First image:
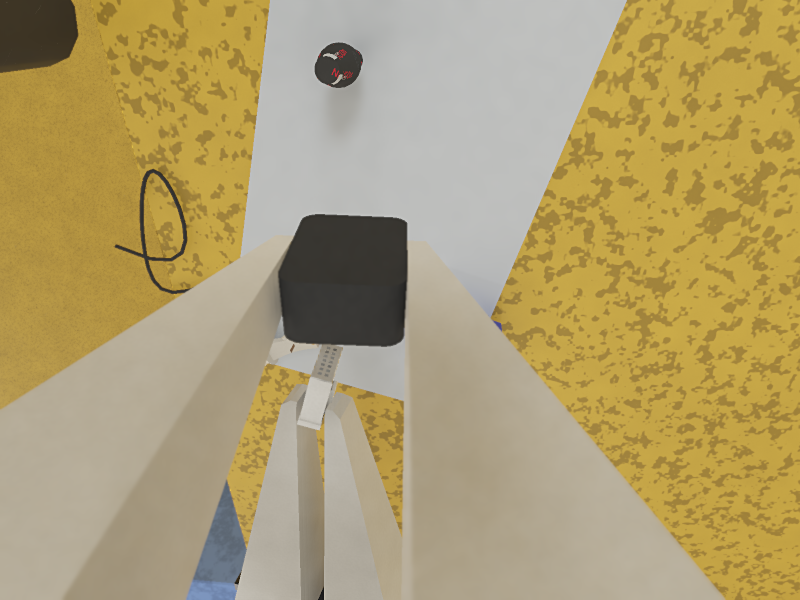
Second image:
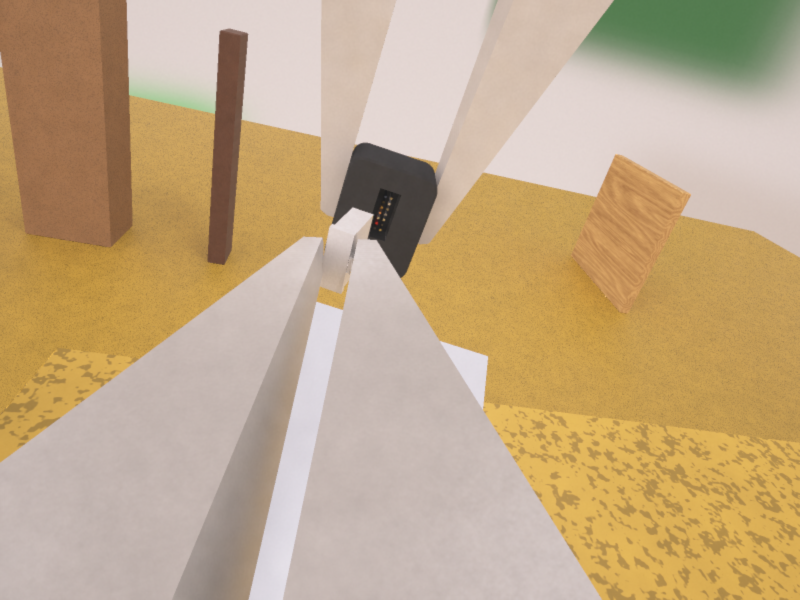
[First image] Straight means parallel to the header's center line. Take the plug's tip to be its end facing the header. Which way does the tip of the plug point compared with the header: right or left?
Right
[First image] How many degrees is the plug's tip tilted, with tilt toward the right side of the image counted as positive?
13.8°
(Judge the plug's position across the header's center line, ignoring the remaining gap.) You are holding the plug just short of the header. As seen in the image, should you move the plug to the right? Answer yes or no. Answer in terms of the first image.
Yes
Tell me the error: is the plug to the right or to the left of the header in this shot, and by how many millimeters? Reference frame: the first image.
To the left, 6.8 millimeters
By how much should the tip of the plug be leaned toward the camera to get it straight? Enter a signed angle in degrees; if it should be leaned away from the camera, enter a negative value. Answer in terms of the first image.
-2.8°
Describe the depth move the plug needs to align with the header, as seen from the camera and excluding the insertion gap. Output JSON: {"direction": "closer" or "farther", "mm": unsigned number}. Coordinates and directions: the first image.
{"direction": "closer", "mm": 1.9}
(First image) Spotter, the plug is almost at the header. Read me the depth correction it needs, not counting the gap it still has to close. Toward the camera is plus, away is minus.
+1.9 mm
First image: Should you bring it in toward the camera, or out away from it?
In toward the camera
